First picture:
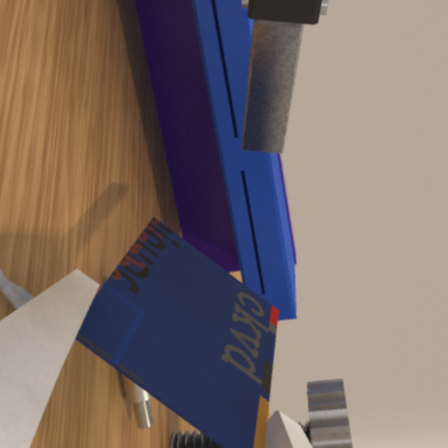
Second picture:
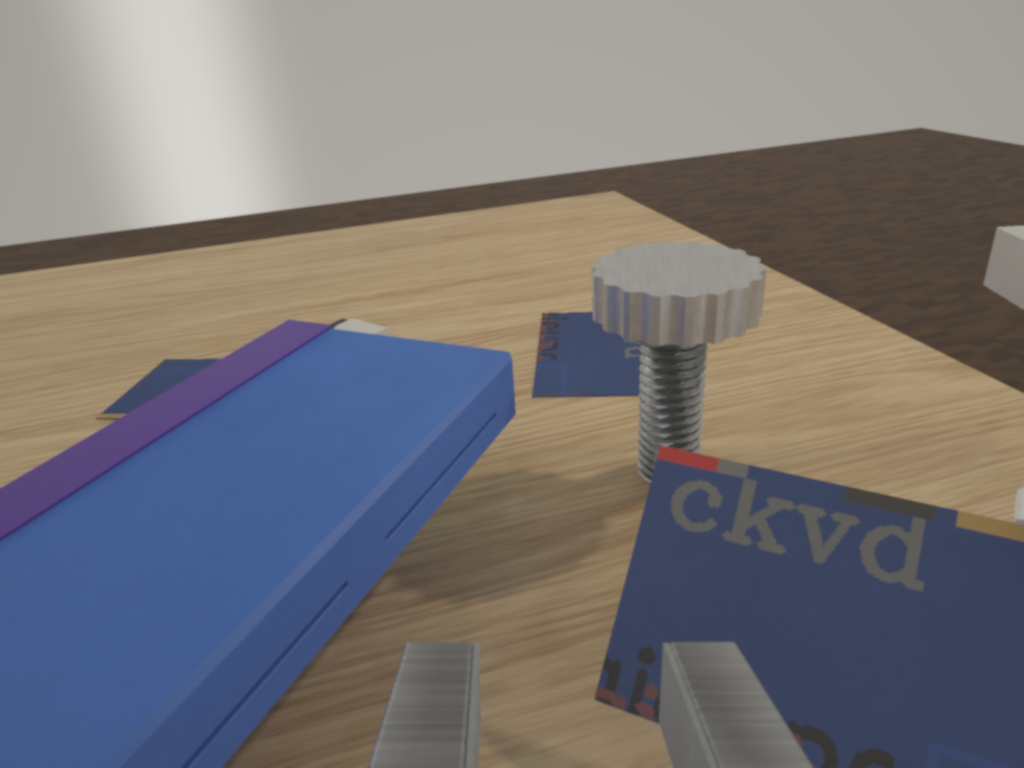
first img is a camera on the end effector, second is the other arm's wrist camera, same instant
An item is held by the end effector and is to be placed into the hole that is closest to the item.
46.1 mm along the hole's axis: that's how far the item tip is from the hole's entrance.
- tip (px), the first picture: (215, 264)
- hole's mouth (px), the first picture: (253, 234)
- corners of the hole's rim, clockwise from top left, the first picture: (241, 173), (244, 173), (264, 291), (261, 292)
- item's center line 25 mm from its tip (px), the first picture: (204, 293)
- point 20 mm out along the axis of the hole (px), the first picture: (250, 253)
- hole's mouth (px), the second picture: (448, 469)
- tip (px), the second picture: (628, 567)
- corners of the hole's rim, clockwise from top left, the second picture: (494, 414), (494, 418), (389, 538), (388, 533)
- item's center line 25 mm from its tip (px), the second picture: (751, 603)
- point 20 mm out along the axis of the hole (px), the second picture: (526, 485)
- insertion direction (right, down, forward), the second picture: [-0.91, -0.14, 0.38]
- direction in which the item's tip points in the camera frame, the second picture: [-0.90, -0.18, 0.40]
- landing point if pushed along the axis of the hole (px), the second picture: (436, 522)
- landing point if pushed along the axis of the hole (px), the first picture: (226, 218)
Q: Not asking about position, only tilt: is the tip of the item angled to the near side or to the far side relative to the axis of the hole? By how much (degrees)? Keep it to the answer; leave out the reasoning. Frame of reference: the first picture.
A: 2° to the far side
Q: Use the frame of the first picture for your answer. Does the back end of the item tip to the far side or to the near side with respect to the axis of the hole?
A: near side
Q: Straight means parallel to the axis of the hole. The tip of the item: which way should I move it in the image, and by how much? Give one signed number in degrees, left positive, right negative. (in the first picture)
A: 2°
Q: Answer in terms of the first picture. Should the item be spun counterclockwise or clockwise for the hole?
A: Clockwise
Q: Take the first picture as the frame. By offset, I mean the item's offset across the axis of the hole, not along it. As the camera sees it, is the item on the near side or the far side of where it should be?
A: the near side
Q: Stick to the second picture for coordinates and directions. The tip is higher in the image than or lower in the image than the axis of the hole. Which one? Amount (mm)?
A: 13 mm lower
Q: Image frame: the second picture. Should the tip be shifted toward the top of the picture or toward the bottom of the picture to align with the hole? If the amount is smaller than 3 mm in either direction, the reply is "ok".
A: up
